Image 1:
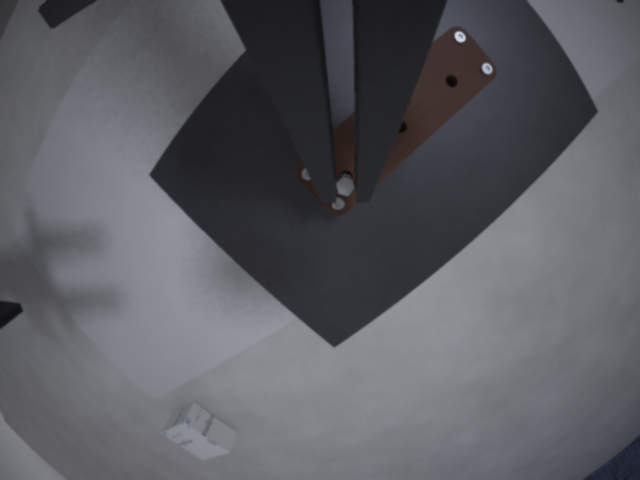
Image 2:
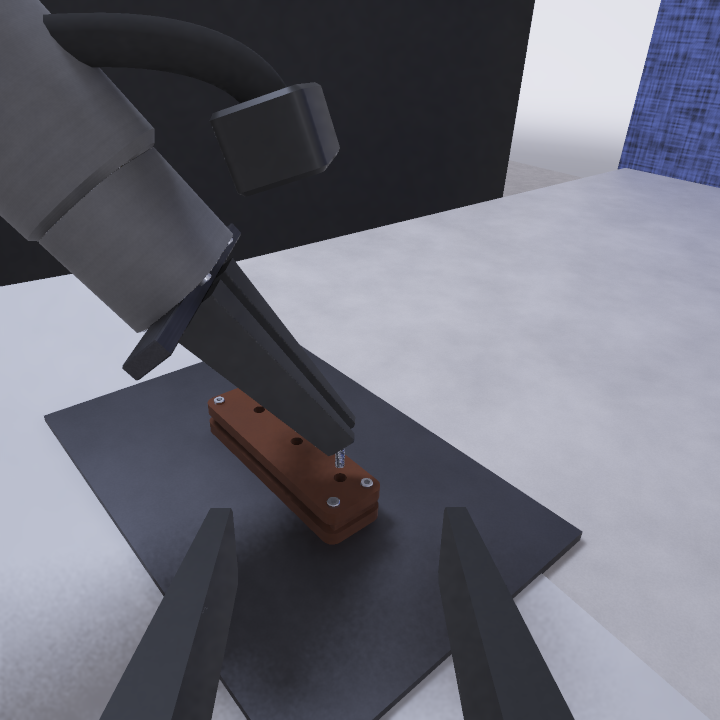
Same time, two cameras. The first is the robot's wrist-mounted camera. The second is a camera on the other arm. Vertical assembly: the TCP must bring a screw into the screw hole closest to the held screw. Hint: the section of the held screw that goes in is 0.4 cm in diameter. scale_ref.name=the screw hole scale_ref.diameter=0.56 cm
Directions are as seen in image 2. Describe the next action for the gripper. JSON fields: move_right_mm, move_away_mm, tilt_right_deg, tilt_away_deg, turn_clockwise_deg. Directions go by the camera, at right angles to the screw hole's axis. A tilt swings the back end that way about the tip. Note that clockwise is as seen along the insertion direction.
{"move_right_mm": 0.3, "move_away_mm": 0.4, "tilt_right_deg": 0, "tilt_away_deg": 0, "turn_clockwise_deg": 0}
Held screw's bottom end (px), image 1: [345, 178]
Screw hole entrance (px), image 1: [346, 176]
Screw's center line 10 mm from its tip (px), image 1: [345, 182]
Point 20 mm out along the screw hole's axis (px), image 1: [346, 184]
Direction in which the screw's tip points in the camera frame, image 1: [0.08, -0.34, 0.94]
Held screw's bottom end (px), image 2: [339, 465]
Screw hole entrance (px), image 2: [340, 477]
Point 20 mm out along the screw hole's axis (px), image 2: [341, 439]
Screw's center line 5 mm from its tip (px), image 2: [340, 455]
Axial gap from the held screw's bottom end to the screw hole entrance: 7.0 mm
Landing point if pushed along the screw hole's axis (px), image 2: [339, 478]
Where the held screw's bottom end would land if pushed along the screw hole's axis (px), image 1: [345, 176]
